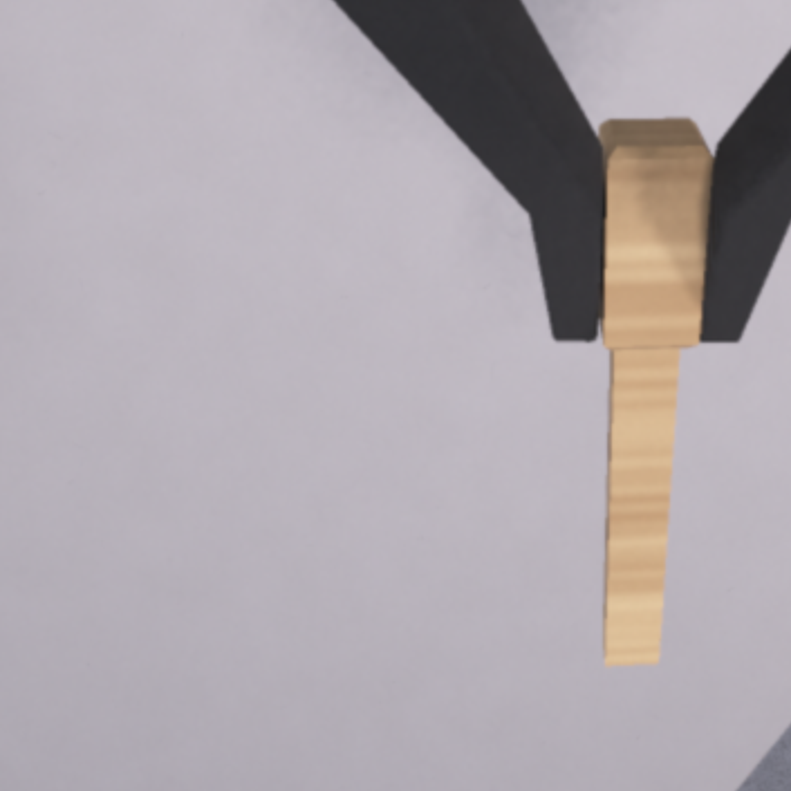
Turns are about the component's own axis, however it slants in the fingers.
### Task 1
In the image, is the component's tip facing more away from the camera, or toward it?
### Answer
Away
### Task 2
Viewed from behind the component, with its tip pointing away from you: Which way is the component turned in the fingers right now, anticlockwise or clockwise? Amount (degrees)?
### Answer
4 deg anticlockwise
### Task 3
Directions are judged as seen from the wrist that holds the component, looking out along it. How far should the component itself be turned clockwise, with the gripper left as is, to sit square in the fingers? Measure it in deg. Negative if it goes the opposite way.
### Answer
+4
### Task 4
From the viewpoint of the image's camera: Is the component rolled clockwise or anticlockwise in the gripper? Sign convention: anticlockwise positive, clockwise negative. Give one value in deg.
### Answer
+4
